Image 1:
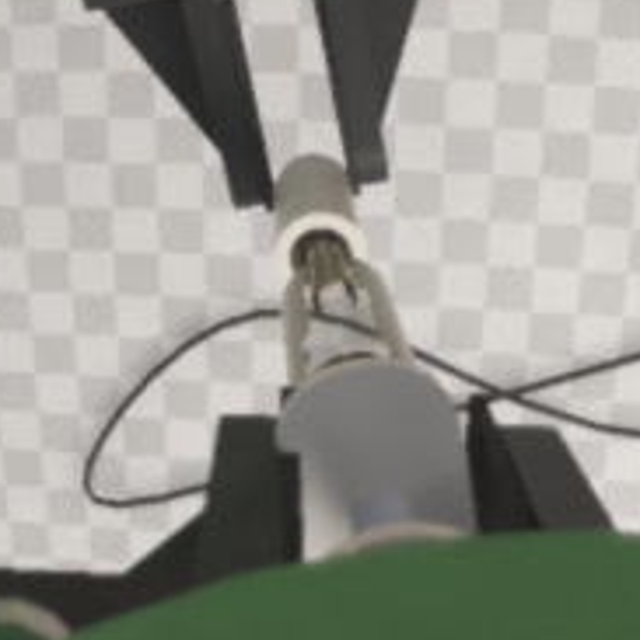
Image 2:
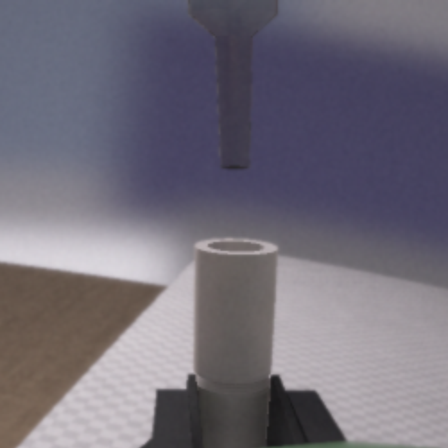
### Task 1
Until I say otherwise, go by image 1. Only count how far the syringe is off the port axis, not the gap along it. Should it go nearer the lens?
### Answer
No
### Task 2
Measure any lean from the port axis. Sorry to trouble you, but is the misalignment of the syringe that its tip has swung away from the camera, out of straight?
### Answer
Yes
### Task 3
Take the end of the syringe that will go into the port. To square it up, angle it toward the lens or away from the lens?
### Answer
Toward the lens
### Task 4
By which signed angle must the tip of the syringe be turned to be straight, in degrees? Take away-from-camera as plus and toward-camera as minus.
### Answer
-1.8°
